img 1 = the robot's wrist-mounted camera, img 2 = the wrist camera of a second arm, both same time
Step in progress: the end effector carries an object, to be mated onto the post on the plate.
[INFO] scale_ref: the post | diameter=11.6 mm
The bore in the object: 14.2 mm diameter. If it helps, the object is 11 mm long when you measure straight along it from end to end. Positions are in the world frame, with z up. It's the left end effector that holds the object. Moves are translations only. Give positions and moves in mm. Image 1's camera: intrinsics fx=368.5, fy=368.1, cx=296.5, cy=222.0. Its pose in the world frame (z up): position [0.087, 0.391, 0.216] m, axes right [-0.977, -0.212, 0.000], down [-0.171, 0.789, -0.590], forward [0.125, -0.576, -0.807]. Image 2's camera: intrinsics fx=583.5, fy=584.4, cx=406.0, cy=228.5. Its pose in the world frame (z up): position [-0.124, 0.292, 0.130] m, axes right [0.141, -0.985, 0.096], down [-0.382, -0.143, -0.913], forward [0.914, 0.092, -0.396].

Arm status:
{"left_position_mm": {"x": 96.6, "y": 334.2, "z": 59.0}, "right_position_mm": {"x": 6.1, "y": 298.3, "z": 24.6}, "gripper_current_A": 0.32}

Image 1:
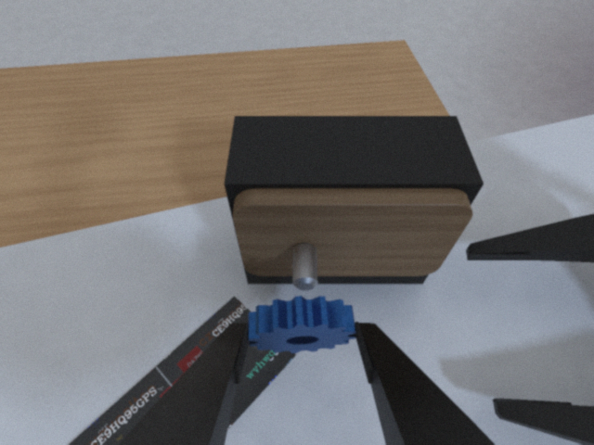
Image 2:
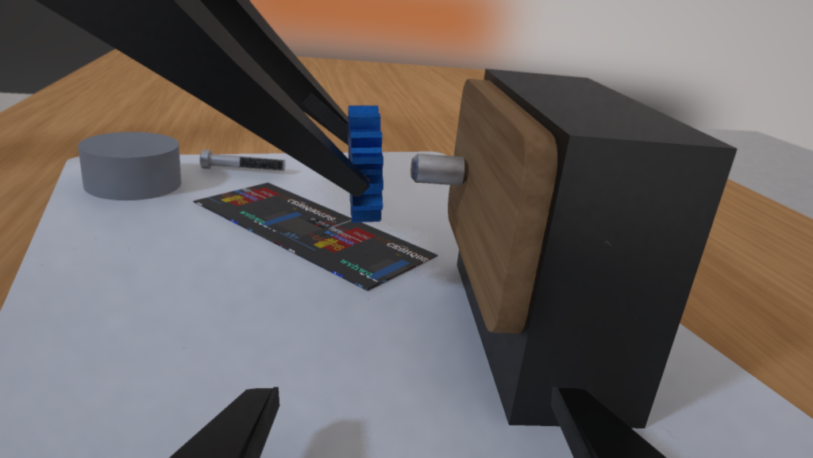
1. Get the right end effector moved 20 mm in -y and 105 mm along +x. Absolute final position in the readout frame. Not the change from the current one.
{"x": 111.1, "y": 278.3, "z": 24.6}
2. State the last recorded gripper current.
0.32 A
